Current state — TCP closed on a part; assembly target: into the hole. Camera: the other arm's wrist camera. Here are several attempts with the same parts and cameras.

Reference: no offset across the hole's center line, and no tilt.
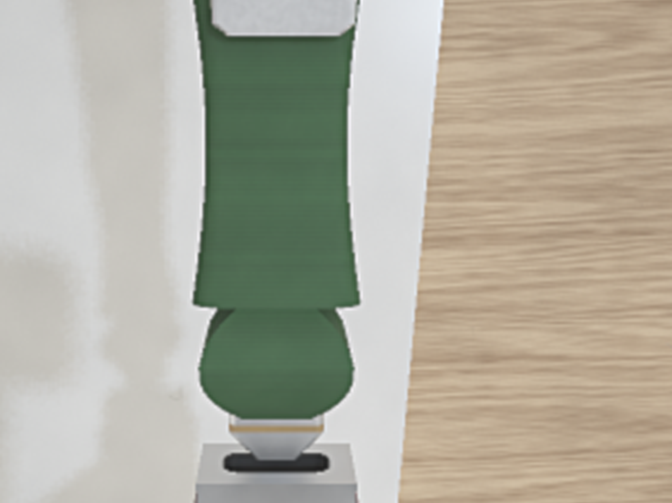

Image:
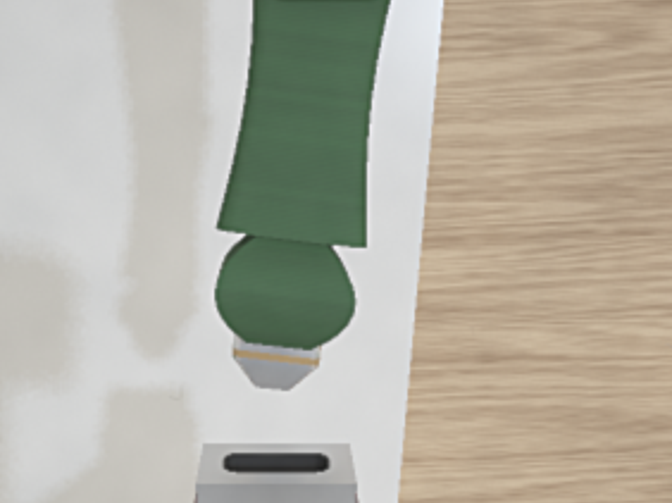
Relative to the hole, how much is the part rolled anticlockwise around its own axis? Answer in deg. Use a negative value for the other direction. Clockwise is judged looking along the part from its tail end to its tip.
0.4

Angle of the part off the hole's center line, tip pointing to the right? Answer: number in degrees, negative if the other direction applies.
-7.0

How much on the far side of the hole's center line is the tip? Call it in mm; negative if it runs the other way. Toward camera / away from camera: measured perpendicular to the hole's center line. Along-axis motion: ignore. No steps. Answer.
15.3

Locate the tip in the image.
(271, 387)

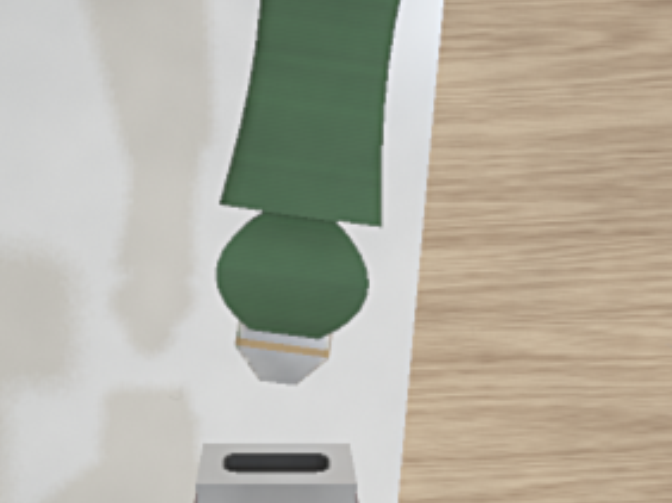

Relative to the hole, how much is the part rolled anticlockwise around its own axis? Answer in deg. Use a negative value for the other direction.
-1.6

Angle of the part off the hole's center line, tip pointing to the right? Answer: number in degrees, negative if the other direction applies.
-7.5

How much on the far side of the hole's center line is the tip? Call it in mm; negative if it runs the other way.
4.9

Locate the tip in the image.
(277, 381)

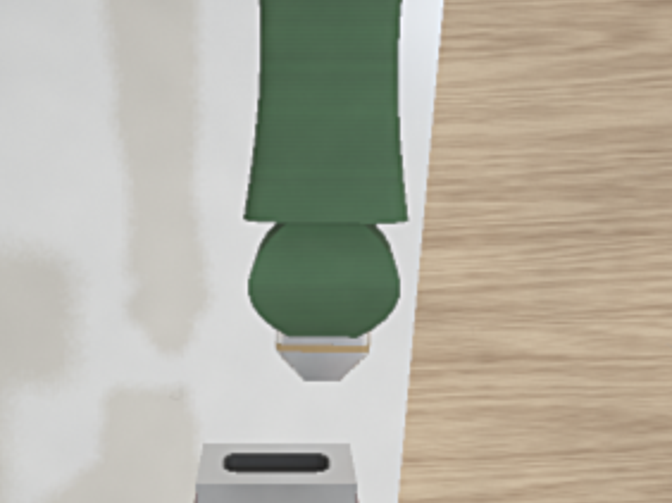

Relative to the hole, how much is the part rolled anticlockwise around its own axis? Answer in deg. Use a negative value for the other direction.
-3.0

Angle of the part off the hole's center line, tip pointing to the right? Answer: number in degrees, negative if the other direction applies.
0.0

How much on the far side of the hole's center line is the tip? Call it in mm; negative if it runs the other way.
7.6

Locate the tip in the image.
(321, 379)

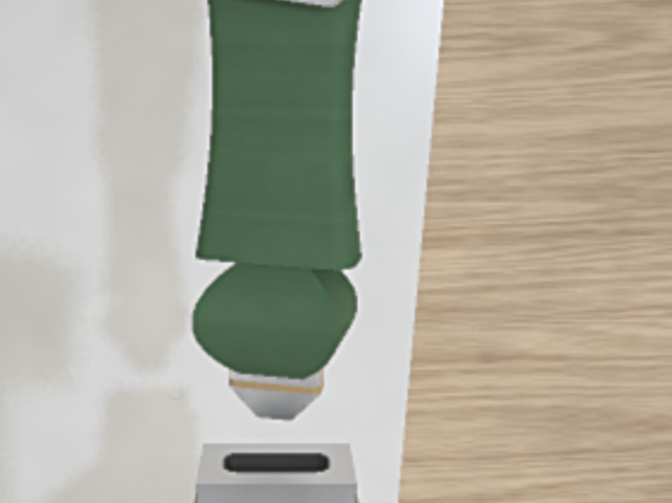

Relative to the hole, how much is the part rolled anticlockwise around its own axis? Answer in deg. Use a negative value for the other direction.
-13.4

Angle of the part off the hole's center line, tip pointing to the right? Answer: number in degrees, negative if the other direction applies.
-1.2

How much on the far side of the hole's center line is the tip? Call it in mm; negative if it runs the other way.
5.4

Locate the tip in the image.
(275, 416)

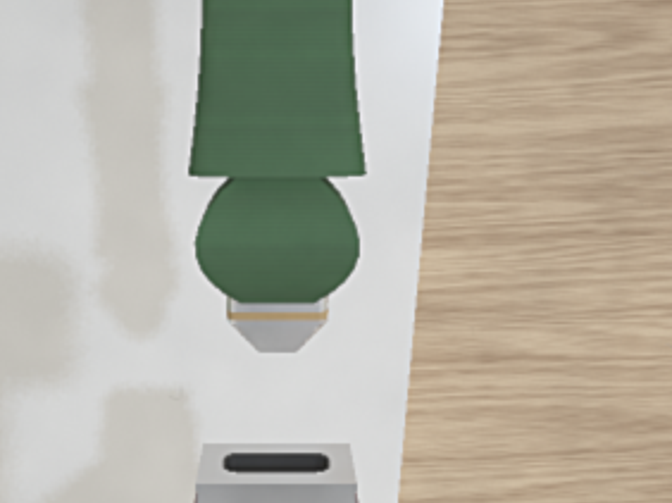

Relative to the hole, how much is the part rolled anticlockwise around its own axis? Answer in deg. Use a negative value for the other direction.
0.0

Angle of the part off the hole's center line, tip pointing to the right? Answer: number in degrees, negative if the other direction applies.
0.1

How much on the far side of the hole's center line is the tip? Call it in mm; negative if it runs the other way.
0.3

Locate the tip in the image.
(277, 350)

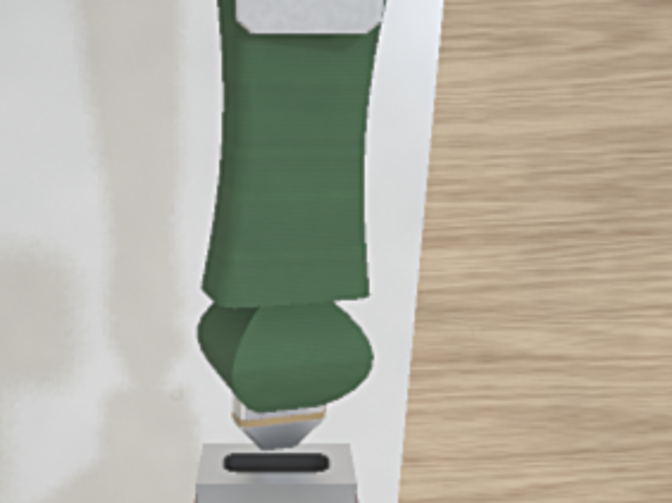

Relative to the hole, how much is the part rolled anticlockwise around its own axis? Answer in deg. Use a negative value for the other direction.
20.7

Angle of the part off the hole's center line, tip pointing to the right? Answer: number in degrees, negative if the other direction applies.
-2.7

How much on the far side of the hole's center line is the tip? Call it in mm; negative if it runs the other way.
3.3

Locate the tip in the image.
(277, 446)

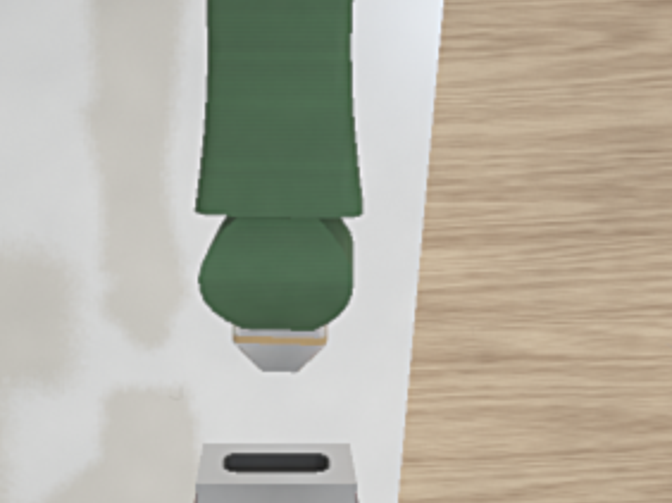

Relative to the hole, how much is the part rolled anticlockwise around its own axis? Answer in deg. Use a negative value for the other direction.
-4.4

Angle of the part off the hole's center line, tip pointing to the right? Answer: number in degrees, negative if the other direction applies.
0.0

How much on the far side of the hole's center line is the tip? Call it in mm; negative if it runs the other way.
6.7

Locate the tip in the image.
(279, 369)
